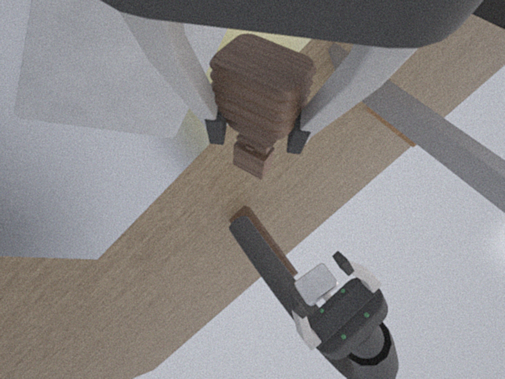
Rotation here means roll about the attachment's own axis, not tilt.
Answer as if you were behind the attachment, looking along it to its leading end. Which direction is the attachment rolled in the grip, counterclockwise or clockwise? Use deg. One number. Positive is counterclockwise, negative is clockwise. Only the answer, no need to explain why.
-26
